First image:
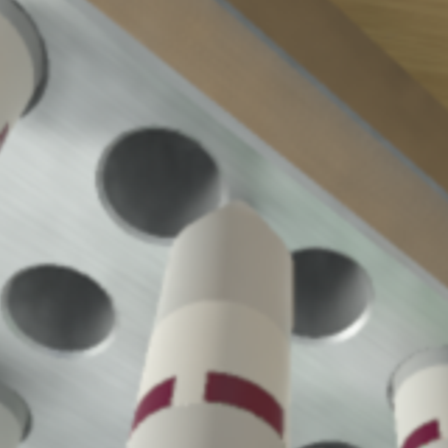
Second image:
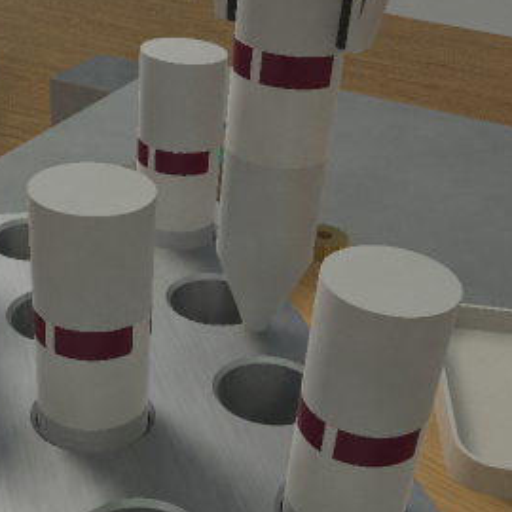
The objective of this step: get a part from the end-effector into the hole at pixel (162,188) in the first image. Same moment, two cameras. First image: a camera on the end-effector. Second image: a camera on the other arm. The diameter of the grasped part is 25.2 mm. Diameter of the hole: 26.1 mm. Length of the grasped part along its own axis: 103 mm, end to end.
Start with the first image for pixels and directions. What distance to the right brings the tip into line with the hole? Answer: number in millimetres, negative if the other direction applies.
-17.0
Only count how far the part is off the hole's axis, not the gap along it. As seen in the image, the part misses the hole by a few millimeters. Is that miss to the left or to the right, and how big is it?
To the right, 17.0 mm
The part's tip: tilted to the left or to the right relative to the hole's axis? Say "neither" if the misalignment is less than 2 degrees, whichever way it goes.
neither
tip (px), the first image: [237, 212]
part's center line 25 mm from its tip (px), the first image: [230, 275]
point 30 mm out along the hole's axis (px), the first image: [141, 264]
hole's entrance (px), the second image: [216, 298]
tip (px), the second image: [255, 325]
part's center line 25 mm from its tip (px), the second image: [265, 244]
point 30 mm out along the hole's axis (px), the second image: [224, 201]
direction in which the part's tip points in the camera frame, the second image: [-0.10, 0.82, 0.57]
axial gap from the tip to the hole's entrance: 0.2 mm
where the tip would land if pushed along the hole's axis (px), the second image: [255, 325]
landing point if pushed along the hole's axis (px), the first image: [237, 212]
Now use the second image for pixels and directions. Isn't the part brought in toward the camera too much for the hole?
Yes
